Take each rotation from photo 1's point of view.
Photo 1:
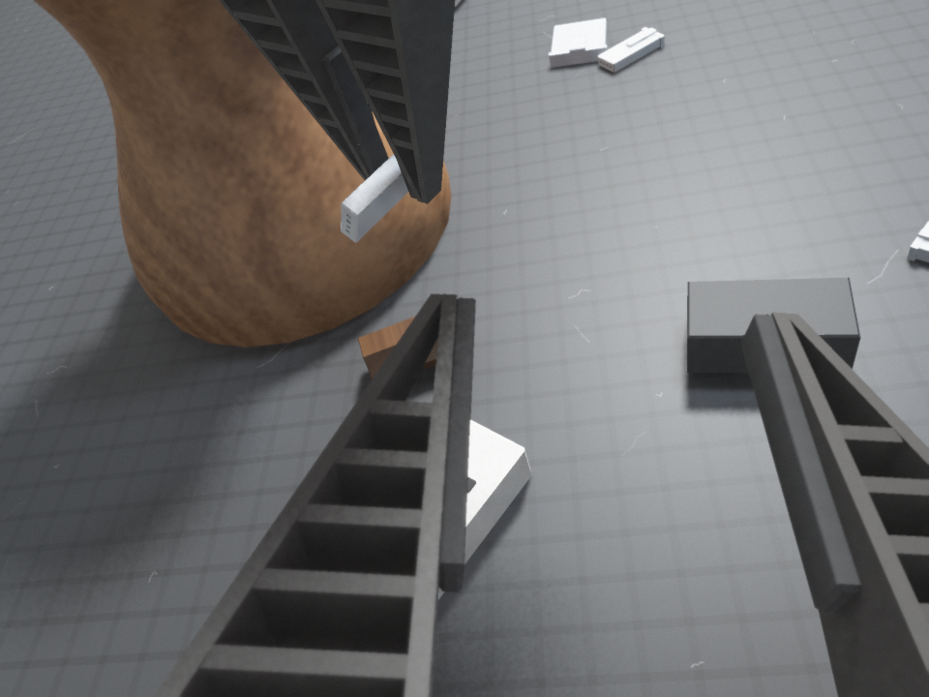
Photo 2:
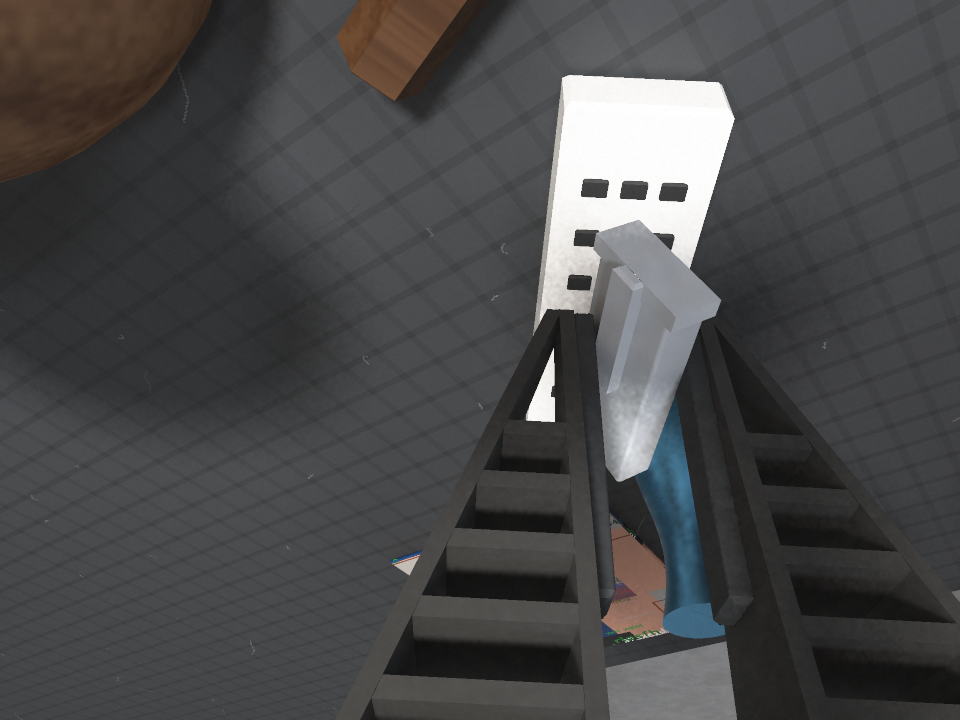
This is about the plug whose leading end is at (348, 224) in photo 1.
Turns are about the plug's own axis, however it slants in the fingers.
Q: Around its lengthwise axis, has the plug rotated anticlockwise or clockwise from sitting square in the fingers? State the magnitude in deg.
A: 30° clockwise
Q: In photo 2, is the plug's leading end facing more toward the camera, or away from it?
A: Away
